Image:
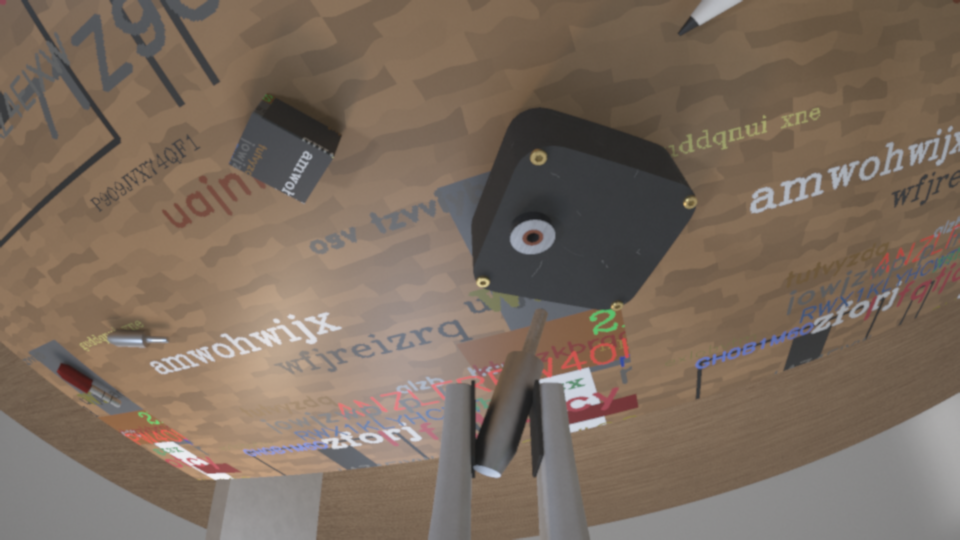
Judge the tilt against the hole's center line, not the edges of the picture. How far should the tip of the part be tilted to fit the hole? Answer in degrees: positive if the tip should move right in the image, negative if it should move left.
-22°
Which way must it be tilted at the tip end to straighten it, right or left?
left
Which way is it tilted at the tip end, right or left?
right
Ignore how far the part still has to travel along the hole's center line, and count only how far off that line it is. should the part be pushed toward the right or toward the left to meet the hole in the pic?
toward the right
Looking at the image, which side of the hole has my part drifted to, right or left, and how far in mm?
Left, 1.3 mm
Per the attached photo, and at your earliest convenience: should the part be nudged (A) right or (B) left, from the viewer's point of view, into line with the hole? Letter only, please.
A
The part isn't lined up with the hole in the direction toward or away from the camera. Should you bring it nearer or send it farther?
Farther
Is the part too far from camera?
No
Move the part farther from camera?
Yes
